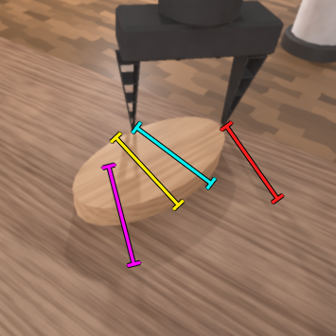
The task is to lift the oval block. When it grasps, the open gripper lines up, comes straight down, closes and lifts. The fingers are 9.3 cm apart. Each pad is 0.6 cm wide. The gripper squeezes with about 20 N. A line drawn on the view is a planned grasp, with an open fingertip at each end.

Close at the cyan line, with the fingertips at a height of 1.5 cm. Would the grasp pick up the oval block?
Yes
